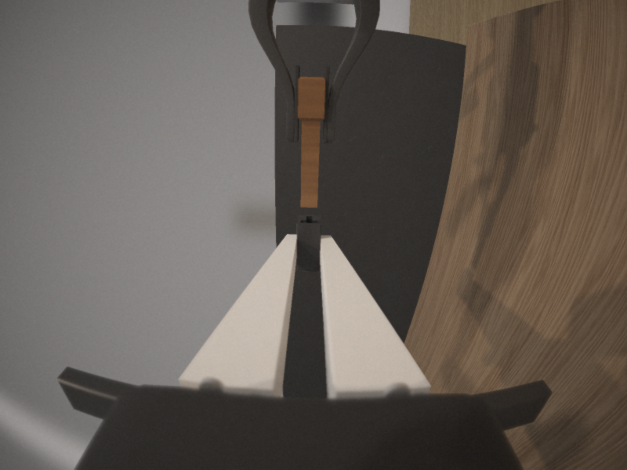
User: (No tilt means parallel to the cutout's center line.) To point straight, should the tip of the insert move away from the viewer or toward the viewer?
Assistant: toward

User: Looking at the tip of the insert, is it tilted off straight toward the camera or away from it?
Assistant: Away

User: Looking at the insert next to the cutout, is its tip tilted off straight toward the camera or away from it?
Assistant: Its tip is tilted off away from the camera.

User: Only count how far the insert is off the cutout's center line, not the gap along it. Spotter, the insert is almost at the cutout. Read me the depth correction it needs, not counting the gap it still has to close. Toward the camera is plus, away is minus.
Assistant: -4.8 mm
